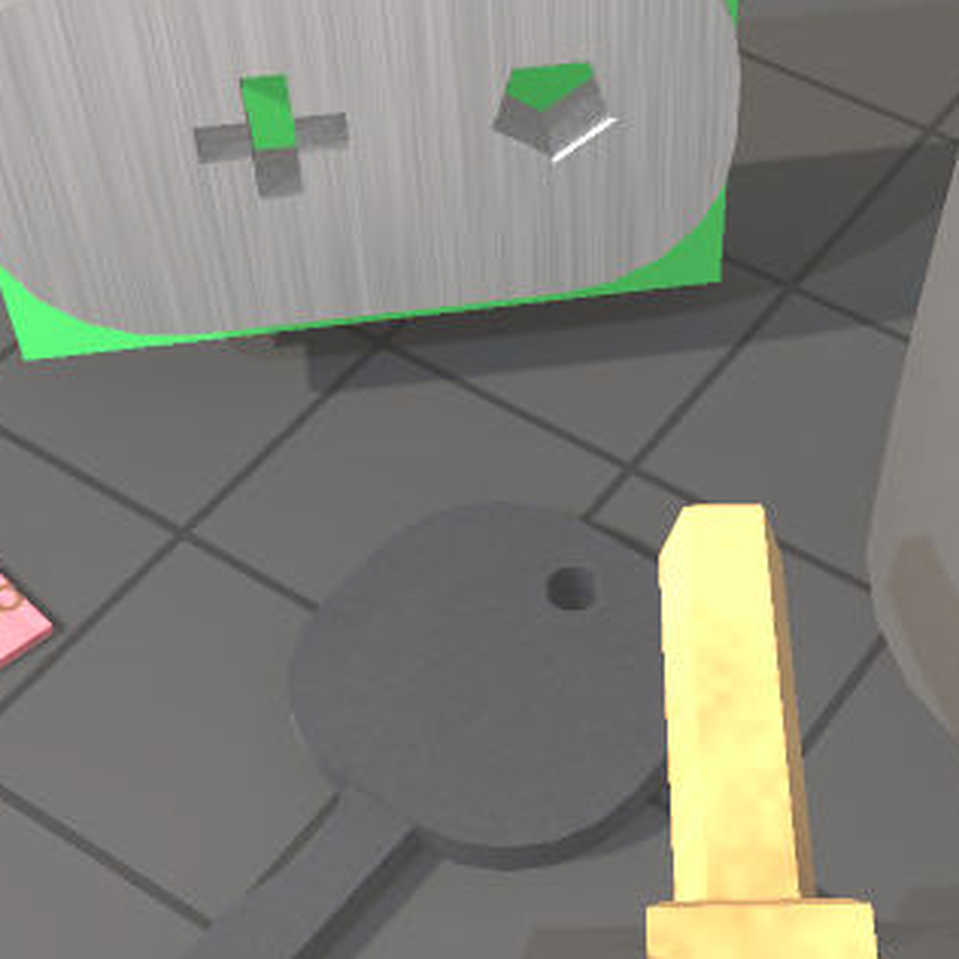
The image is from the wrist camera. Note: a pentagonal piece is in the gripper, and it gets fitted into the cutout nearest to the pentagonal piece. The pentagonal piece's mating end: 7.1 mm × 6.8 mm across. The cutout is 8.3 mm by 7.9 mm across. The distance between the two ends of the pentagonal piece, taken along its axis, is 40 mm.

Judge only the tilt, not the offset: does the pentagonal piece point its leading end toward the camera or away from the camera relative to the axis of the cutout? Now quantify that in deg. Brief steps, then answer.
If it were straight, the pentagonal piece would be seen about 52° from end-on
It's seen about 47° from end-on
Its tail end leans 52 - 47 = 5° toward the camera, so its leading end points away from the camera
Answer: away, 5°

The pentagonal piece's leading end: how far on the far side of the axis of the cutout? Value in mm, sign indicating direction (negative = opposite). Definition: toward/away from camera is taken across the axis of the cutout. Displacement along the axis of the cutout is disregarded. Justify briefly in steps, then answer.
Leading end at (721, 542), cutout at (552, 109)
Gap along the axis ≈ 39.9 mm
Pushed straight in, it lands at (606, 104)
Its miss has a component of 8.1 px away from the camera
Scale that way ≈ 11.57 px/mm
Offset = 8.1 / 11.57 = 0.7 mm
Answer: 0.7

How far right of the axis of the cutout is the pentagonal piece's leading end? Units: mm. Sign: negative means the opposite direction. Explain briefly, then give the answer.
Leading end at (721, 542), cutout at (552, 109)
Gap along the axis ≈ 39.9 mm
Pushed straight in, it lands at (606, 104)
Its miss has a component of 53.6 px right
Scale that way ≈ 14.45 px/mm
Offset = 53.6 / 14.45 = 3.7 mm
Answer: 3.7

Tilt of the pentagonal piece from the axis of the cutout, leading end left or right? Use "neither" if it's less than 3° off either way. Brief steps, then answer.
Leading end at (721, 542)
20 mm back along its center line: (742, 826)
If it were straight, that would be at (798, 837)
The difference has a component of 51.5 px left
At about 19.46 px/mm, that's 51.5 / 19.46 = 2.6 mm
Its tail end leans asin(2.6 / 20) = 7° that way, so its leading end points right
Answer: right
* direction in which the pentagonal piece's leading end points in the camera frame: [-0.02, -0.76, 0.65]
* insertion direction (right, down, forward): [-0.17, -0.79, 0.59]
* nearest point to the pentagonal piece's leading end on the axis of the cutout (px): (656, 550)
